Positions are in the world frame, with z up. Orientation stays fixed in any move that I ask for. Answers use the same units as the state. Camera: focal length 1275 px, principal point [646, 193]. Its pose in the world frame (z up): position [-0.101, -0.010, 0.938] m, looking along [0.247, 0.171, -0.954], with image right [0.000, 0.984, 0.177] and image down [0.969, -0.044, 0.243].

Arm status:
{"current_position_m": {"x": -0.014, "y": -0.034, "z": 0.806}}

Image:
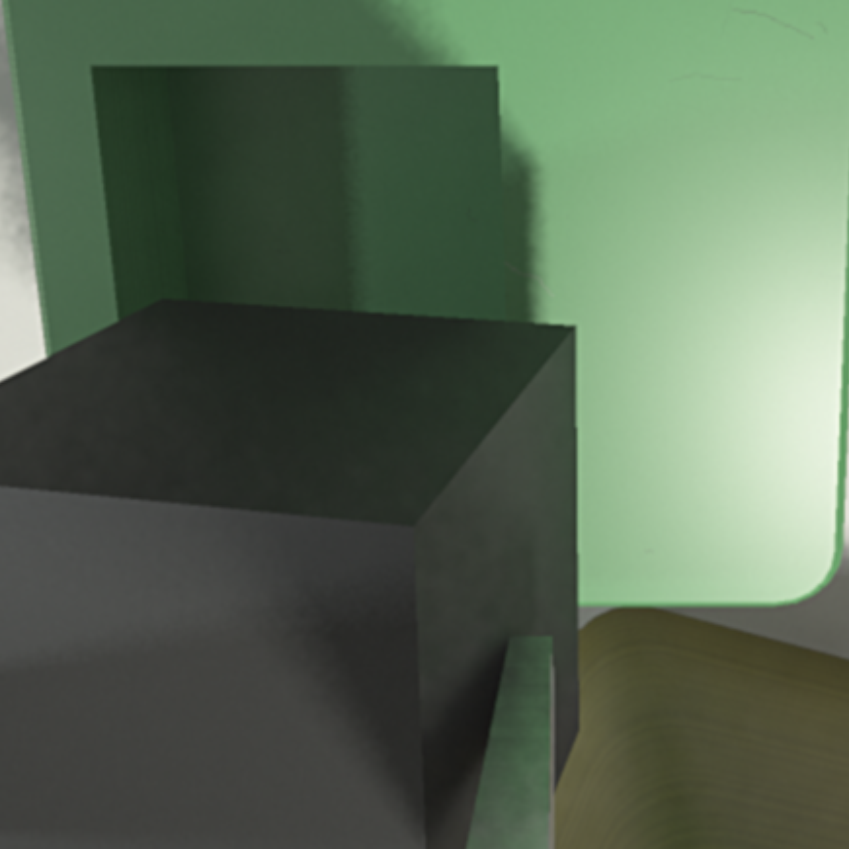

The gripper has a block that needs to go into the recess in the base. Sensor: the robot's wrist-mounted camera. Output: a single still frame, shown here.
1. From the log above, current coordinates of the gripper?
{"x": -0.014, "y": -0.034, "z": 0.806}
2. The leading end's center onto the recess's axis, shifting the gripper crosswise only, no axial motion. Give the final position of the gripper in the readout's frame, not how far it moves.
{"x": -0.043, "y": -0.047, "z": 0.804}
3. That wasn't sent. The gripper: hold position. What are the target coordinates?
{"x": -0.014, "y": -0.034, "z": 0.806}
